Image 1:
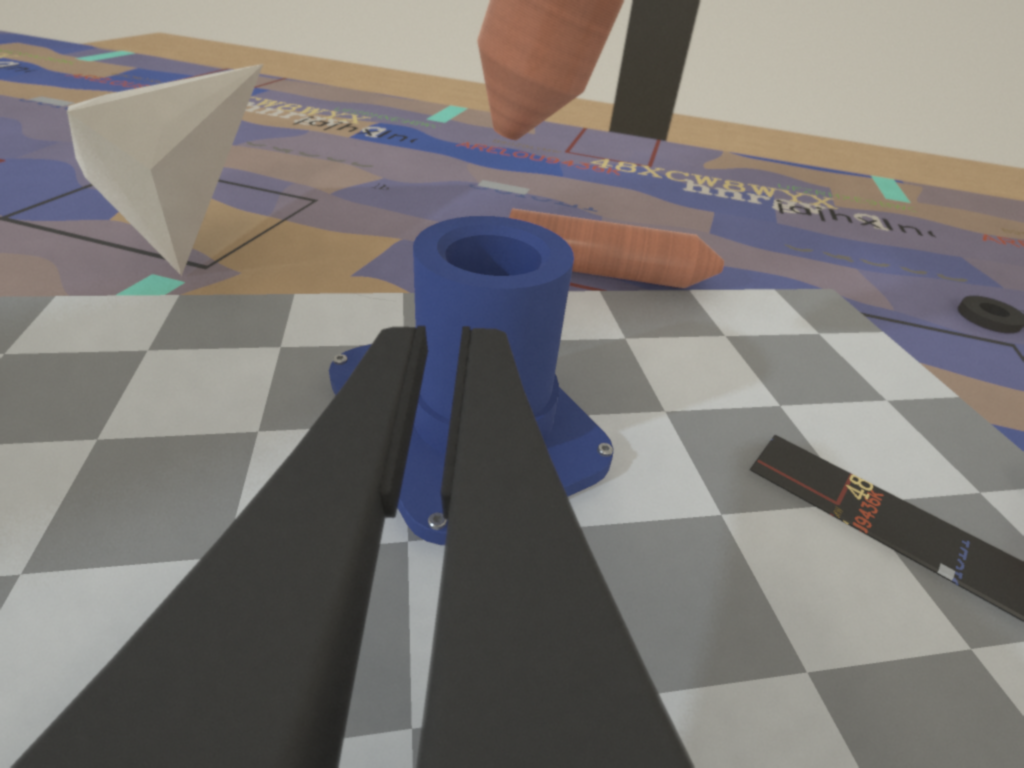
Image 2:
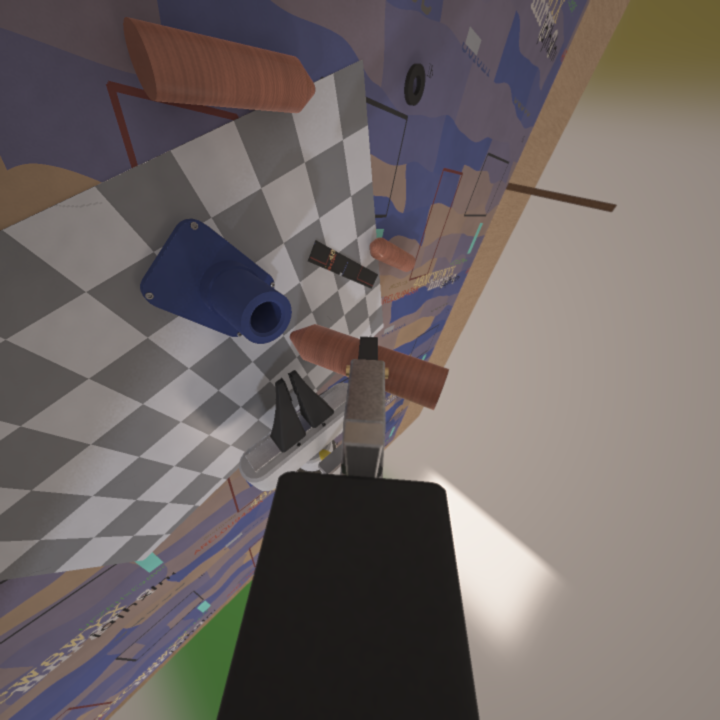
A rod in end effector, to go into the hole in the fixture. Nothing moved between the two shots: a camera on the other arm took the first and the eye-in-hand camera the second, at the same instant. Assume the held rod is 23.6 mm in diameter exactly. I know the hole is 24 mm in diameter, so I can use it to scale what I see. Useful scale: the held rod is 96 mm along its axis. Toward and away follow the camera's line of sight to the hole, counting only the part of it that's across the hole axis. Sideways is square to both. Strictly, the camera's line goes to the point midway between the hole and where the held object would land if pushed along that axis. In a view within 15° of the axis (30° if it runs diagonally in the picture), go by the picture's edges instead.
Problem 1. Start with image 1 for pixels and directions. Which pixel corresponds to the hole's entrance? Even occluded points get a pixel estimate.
(494, 248)

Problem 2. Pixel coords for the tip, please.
(505, 133)

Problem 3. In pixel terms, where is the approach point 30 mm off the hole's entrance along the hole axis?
(502, 117)

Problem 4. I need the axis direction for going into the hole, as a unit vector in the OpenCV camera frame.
[-0.08, 0.77, 0.63]

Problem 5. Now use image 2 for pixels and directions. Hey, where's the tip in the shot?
(292, 335)

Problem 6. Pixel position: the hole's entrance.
(268, 319)

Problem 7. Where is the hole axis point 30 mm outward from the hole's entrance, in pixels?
(294, 339)

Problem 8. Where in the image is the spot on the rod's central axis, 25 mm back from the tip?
(325, 347)

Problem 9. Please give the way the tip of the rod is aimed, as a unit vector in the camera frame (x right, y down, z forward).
[-0.90, -0.34, 0.29]

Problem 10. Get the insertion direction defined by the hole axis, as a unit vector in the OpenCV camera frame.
[-0.72, -0.53, 0.45]

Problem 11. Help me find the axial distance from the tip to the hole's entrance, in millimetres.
26.6

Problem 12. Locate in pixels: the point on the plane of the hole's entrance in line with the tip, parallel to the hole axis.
(268, 317)

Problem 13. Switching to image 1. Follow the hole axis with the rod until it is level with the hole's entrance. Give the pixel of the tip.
(497, 247)

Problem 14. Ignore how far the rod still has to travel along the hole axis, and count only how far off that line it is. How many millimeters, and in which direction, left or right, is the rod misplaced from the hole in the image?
0.9 mm, right

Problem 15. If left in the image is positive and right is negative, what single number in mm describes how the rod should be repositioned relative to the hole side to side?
+0.9 mm

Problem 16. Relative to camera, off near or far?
Far

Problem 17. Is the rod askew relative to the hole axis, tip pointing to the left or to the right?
left

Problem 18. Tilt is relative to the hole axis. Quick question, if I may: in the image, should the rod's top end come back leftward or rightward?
It should come back 17.5° leftward.
